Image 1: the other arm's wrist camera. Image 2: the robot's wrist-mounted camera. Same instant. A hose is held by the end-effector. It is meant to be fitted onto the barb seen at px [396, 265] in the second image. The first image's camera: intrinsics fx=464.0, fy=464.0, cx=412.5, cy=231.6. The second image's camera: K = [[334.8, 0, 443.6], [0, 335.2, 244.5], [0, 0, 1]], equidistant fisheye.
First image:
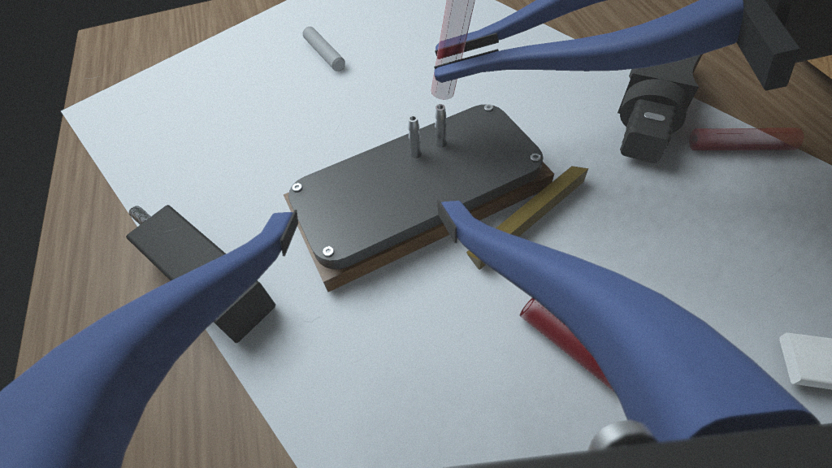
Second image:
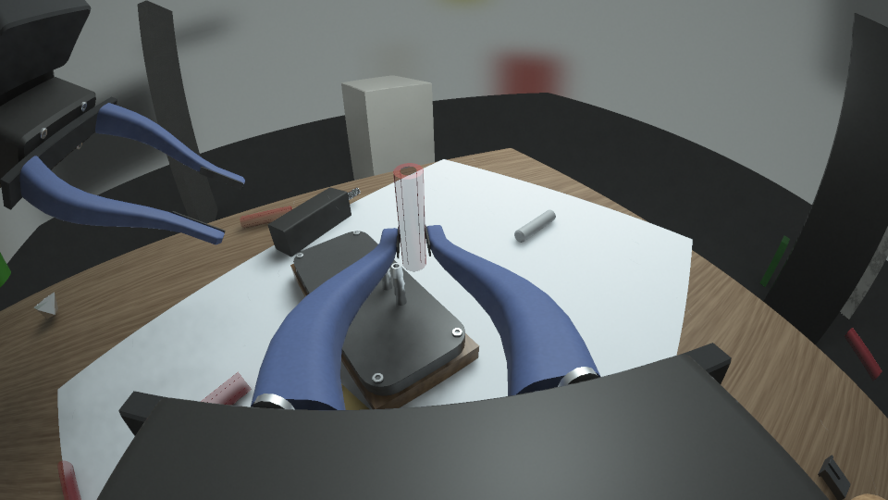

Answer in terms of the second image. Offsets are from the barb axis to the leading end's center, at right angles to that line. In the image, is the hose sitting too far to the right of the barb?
Yes
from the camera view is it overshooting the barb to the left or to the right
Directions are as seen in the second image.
to the right
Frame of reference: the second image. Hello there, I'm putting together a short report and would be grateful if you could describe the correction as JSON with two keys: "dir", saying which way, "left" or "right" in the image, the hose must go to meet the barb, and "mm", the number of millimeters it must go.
{"dir": "left", "mm": 7.9}
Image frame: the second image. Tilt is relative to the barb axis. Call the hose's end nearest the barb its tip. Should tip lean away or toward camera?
toward
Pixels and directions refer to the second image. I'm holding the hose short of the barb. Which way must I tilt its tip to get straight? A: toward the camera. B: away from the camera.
A
